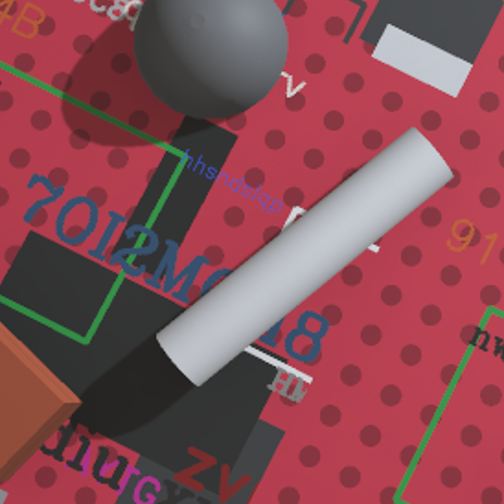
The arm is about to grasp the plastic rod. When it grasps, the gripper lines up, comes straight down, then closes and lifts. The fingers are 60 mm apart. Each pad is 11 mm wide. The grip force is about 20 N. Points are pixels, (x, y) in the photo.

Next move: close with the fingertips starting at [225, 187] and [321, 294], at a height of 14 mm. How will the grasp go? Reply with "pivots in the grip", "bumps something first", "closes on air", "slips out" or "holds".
holds
